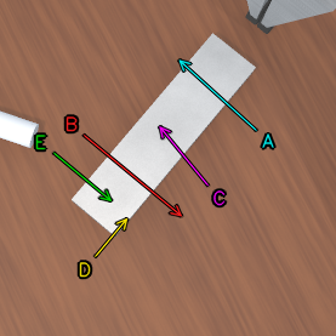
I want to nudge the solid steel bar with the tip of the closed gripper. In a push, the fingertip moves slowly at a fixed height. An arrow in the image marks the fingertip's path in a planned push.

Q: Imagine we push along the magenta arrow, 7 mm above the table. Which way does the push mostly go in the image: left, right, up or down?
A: up

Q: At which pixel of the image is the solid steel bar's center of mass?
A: (164, 134)

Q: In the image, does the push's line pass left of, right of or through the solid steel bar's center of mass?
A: Through it

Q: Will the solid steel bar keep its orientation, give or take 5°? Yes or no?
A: Yes
